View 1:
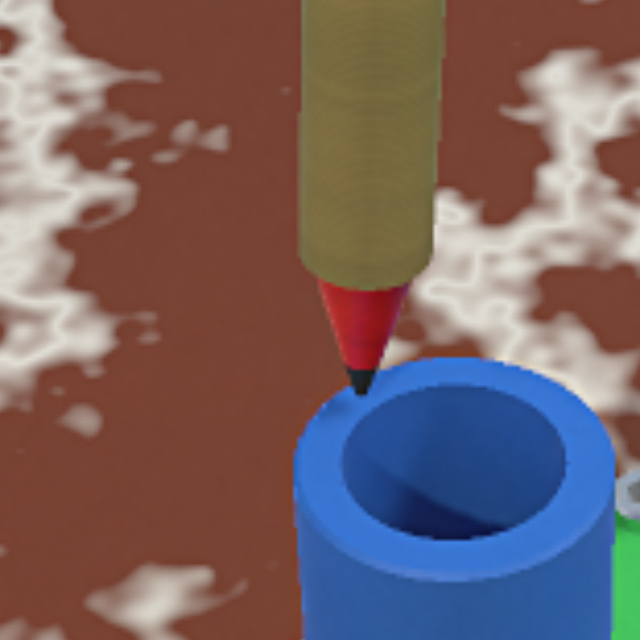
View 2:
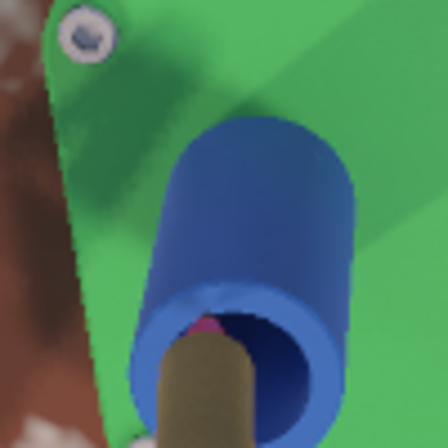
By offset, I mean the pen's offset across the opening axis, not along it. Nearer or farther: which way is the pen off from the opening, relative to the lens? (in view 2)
Nearer
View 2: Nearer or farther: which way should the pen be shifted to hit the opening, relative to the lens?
Farther
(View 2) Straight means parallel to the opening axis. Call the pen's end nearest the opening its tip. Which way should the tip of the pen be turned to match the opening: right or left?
Right
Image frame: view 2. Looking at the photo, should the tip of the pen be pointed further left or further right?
It should be pointed further right.
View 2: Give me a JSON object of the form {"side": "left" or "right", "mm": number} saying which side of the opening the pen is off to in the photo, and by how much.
{"side": "left", "mm": 3.8}
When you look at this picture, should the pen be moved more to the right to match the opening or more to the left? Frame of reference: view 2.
right
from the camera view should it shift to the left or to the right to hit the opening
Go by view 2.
to the right
